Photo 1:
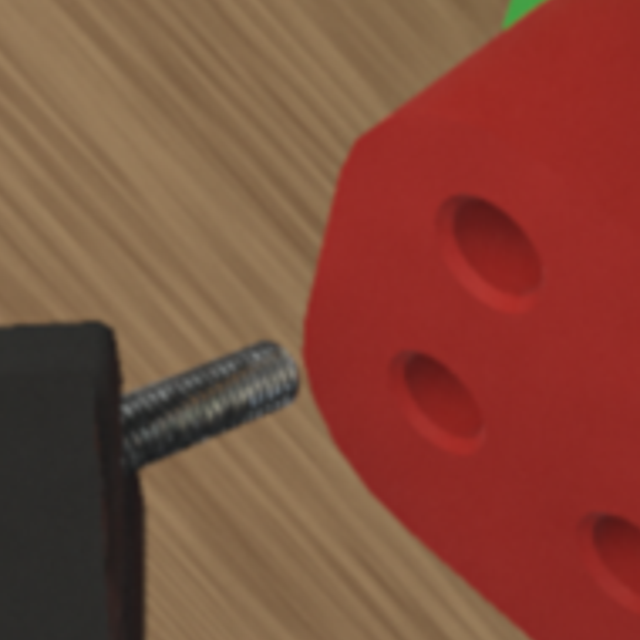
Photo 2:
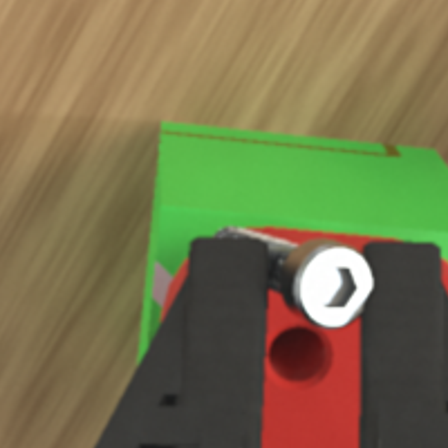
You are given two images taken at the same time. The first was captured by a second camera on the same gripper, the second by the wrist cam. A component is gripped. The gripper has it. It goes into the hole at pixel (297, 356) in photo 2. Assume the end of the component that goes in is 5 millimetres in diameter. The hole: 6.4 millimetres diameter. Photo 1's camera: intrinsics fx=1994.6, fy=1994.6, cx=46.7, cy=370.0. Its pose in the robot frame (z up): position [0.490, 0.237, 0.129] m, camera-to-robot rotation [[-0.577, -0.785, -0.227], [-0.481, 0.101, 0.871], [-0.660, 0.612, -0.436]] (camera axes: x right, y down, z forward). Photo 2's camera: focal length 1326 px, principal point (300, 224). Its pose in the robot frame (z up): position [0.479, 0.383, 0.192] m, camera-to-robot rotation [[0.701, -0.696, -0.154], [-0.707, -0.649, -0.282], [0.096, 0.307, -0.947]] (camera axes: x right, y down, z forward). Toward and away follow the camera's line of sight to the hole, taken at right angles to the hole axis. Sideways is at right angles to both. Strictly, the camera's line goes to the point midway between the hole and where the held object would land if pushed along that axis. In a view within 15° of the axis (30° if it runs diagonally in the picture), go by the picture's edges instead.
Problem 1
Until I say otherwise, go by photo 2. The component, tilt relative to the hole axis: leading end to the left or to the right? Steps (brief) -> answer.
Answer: Leading end at (229, 248)
20 mm back along its center line: (309, 277)
If it were straight, that would be at (242, 296)
The difference has a component of 70.0 px to the right
At about 10.91 px/mm, that's 70.0 / 10.91 = 6.4 mm
Its rear end leans asin(6.4 / 20) = 19° that way, so its leading end points to the left
=> left

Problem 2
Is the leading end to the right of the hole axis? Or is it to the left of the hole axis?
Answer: left

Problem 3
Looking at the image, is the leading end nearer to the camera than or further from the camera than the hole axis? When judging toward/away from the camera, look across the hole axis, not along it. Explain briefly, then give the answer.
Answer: Photo 2: leading end at (229, 248), hole at (297, 356)
Photo 1: leading end at (275, 373), hole at (435, 402)
Let g be the gap along the axis, d the offset away from photo 2's camera, and s the offset to the right in photo 2
s ≈ -3.4 mm
In photo 2 it looks -13.2 mm out along the axis: 0.32 g + 0.95 d + 0.04 s = -13.2
In photo 1 it looks 6.9 mm out along the axis: 0.85 g - 0.34 d - 0.39 s = 6.9
Solving: g = 0.9 mm, d = -14.1 mm
=> nearer
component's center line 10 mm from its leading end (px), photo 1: (168, 416)
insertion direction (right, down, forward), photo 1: [0.74, -0.55, 0.39]
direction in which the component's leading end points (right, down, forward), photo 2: [-0.42, -0.12, 0.90]
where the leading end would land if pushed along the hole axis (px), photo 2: (228, 246)
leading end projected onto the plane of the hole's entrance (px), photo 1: (284, 366)
